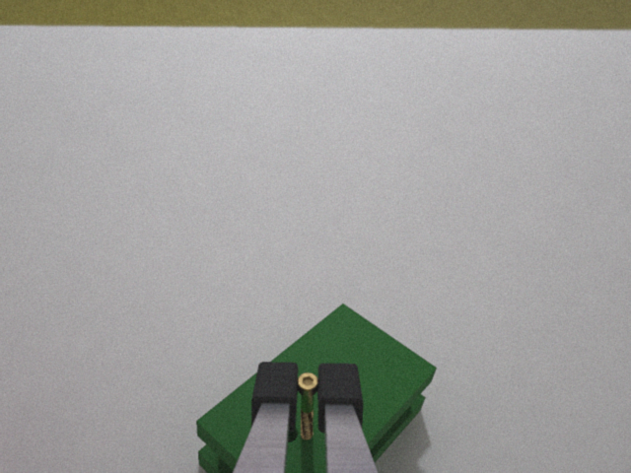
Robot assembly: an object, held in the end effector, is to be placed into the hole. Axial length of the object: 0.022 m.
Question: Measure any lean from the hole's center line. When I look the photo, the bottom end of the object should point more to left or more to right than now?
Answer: left
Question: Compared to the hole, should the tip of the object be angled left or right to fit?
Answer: Left.
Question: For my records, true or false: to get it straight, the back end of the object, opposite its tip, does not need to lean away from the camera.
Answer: False
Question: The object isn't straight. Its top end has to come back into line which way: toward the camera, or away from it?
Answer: away
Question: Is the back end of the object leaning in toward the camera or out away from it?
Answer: toward
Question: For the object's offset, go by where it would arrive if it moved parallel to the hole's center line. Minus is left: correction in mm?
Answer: -4.3 mm
